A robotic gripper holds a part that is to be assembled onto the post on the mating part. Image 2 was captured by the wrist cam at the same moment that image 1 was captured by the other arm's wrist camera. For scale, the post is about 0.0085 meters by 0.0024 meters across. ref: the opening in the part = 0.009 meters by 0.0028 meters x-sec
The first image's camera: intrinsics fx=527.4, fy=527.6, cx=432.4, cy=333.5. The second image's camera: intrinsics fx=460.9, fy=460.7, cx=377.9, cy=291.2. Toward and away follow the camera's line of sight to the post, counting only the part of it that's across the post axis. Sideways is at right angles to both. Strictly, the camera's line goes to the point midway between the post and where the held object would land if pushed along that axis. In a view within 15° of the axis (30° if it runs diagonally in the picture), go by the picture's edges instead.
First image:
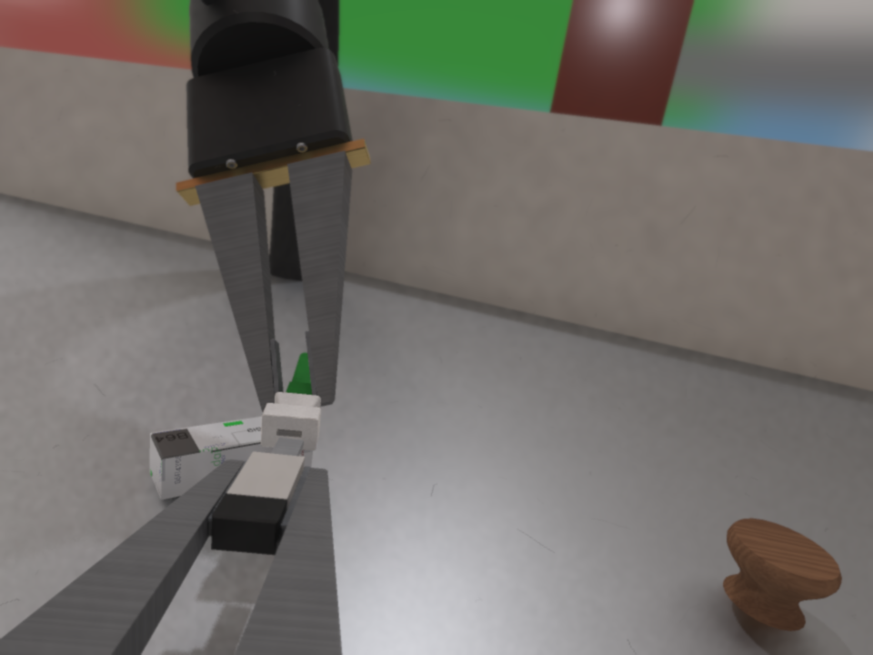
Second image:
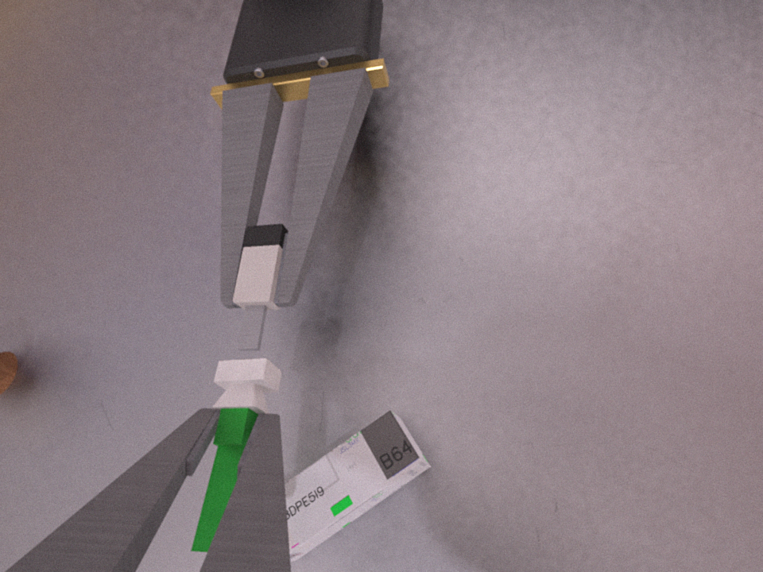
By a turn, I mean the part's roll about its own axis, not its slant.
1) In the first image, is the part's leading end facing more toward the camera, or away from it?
toward

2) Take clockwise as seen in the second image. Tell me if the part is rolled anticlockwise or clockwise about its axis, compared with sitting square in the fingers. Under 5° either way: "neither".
anticlockwise

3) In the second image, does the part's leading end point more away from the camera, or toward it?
away

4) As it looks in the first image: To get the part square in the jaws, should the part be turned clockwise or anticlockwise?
anticlockwise

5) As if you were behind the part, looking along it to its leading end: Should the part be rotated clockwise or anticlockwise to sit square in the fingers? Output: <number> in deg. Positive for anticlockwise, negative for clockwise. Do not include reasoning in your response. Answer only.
-21
